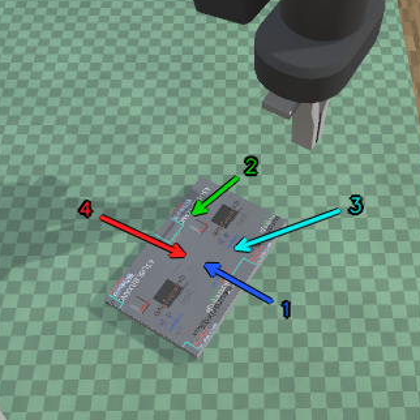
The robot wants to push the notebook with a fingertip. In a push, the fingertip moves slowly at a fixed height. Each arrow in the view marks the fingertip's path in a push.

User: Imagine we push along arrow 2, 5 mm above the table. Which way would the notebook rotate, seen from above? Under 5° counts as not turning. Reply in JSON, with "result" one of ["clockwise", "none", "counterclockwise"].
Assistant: {"result": "counterclockwise"}
